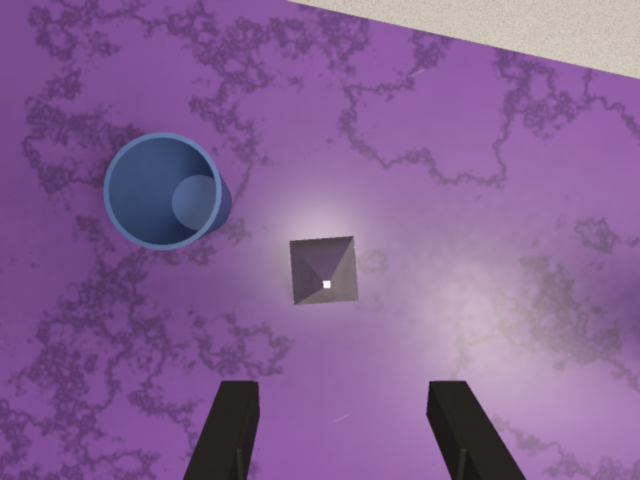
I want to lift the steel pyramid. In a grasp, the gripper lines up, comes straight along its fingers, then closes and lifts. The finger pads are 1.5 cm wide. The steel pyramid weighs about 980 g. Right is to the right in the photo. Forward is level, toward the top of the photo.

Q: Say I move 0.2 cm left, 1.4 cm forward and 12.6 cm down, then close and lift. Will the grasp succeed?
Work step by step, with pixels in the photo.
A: Open fingertips: (284, 301) and (372, 302)
Their height above the table: 7.1 cm
Way in: clear.
The fingers overlap it by 0.2 cm from their tips.
They meet a corner or a slope.
That's too steep for friction to hold.
Answer: No
